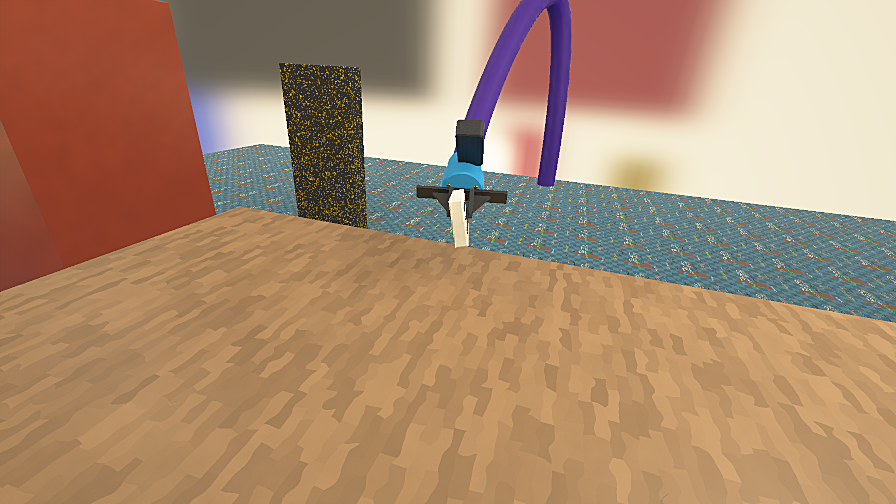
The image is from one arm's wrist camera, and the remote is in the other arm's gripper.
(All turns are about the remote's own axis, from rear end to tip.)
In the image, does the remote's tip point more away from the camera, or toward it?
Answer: Toward
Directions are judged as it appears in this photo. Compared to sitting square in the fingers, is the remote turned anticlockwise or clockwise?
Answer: Anticlockwise
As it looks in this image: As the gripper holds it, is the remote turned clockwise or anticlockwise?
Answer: Anticlockwise
